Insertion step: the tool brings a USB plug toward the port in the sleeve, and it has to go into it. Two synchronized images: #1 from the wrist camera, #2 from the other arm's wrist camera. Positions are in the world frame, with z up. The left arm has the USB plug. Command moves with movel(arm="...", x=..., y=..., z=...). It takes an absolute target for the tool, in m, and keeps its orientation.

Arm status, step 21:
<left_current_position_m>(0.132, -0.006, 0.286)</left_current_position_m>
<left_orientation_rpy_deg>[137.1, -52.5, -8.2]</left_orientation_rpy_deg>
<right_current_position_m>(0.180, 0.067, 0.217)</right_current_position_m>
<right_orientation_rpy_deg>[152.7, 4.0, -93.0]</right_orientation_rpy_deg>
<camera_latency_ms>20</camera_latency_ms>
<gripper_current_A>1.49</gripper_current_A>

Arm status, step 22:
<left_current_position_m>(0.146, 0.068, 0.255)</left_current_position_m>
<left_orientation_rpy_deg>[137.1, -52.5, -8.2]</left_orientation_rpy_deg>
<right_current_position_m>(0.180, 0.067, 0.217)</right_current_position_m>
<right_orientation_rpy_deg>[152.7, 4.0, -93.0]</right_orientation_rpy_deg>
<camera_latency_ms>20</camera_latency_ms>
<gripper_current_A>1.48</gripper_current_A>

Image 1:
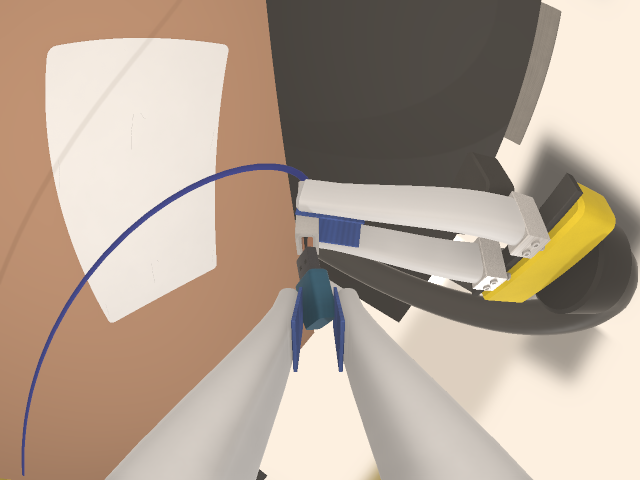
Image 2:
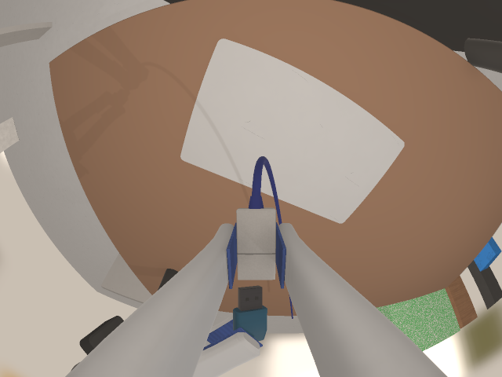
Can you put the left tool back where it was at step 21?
movel(arm="left", x=0.132, y=-0.006, z=0.286)
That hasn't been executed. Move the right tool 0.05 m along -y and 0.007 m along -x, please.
movel(arm="right", x=0.173, y=0.017, z=0.217)
